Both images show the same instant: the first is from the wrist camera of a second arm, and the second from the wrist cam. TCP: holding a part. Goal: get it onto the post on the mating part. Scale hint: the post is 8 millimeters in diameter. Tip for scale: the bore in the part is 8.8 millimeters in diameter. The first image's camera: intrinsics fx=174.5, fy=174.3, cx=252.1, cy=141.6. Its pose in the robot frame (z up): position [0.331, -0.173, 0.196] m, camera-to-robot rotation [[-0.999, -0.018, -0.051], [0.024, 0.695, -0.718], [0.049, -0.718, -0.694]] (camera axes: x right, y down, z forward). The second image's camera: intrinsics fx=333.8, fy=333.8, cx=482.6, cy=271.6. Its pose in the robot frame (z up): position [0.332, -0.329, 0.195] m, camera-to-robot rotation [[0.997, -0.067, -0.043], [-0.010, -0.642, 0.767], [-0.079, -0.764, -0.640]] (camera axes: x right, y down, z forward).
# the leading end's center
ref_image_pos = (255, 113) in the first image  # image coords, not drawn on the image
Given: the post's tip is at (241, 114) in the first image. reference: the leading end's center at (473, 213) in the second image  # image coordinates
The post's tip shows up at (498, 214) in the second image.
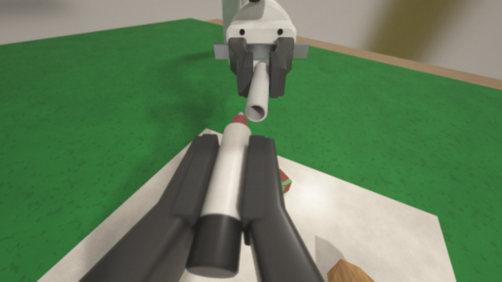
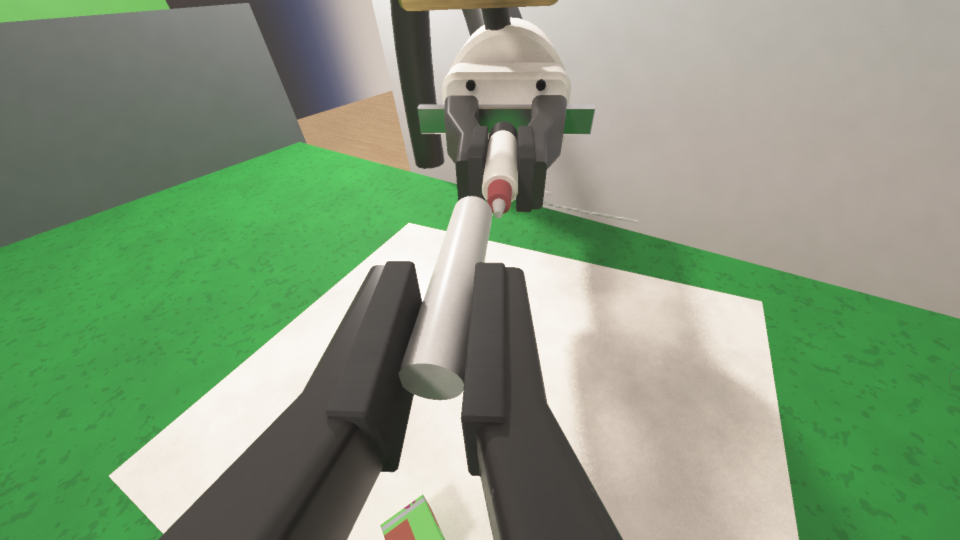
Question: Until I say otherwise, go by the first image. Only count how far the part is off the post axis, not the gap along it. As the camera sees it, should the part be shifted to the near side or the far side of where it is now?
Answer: the far side
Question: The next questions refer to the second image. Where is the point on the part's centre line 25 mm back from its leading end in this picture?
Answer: (459, 269)
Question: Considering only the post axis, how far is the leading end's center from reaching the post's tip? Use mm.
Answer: 0.4 mm
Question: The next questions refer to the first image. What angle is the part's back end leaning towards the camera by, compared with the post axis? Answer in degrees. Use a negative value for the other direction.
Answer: +1
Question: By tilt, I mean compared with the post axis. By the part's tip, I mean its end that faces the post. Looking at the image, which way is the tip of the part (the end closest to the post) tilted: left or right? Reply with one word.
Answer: left
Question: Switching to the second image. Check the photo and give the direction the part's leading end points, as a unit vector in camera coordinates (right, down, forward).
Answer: [0.11, -0.65, 0.75]
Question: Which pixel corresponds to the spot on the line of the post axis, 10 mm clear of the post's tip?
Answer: (496, 234)
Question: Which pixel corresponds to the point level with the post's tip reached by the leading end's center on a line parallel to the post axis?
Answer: (473, 212)
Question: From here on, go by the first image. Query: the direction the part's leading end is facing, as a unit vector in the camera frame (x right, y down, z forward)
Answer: [-0.09, 0.68, -0.72]
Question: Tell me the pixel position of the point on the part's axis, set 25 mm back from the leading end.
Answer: (259, 89)
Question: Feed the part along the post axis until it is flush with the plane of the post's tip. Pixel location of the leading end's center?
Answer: (255, 113)
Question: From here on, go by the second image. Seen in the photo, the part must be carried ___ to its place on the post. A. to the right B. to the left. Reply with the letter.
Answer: A
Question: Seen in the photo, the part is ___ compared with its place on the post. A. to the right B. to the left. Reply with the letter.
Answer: B
